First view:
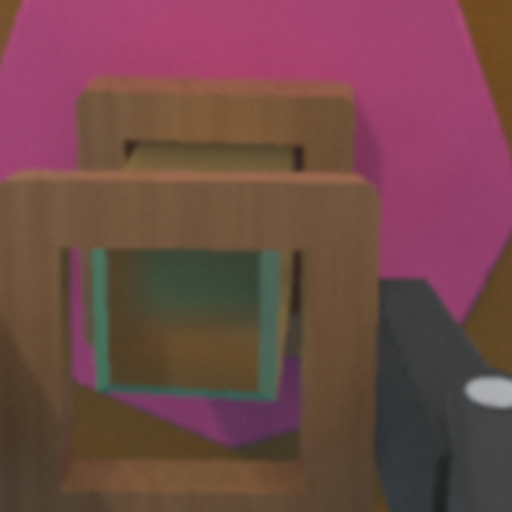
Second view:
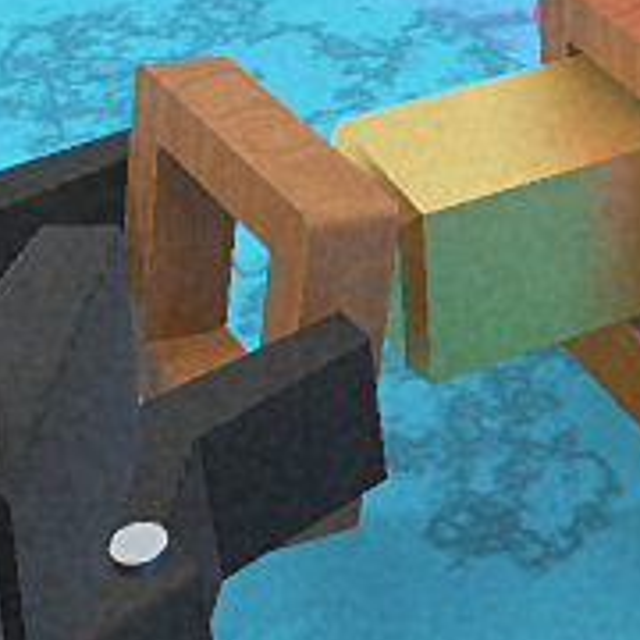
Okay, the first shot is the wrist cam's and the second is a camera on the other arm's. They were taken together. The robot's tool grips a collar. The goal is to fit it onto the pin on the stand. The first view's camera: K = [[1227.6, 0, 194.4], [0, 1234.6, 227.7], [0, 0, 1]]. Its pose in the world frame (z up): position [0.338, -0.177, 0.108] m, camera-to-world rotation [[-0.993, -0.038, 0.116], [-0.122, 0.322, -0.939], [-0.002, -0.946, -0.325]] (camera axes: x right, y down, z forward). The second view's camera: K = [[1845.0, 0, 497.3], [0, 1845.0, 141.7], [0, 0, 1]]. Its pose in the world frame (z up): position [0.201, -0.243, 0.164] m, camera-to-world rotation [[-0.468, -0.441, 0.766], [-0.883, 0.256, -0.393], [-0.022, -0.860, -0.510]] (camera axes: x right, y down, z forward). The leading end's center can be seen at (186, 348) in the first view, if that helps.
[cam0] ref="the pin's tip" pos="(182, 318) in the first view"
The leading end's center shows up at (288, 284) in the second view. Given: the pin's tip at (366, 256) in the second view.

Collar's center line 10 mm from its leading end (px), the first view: (184, 372)
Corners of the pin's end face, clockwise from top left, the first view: (105, 242), (261, 248), (258, 392), (108, 384)
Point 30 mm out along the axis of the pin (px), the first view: (140, 445)
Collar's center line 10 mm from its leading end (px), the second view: (202, 301)
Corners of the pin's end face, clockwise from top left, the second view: (328, 149), (397, 226), (406, 366), (338, 282)
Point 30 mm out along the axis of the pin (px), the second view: (98, 338)
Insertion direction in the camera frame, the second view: [0.88, -0.26, 0.39]
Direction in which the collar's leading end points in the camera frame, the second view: [0.82, -0.13, 0.56]
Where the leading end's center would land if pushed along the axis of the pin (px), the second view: (372, 258)
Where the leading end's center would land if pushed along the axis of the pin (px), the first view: (197, 313)

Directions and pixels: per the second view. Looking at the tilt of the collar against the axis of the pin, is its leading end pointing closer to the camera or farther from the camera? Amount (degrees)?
Farther, 11.3°

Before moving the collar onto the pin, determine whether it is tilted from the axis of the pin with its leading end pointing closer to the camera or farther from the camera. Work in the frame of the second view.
Farther

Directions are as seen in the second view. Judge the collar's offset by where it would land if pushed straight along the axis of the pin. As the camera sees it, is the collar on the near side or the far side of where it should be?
the near side

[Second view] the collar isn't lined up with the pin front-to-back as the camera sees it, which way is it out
forward, toward the camera

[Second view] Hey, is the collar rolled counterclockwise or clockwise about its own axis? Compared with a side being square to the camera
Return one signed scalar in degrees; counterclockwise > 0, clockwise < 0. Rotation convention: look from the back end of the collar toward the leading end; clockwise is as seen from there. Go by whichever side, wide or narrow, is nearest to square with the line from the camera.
-33.7

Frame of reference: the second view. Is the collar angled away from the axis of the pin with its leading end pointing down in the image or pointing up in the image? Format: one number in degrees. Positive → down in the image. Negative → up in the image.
5.5

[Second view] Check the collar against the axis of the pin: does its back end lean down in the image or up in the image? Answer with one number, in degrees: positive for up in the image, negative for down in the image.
5.5

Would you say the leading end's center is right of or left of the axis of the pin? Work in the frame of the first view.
Right

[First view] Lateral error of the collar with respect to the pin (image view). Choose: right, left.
Right

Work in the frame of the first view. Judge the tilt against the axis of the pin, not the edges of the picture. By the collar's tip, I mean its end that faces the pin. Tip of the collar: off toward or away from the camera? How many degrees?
Away, 12.3°

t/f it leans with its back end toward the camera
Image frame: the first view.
true
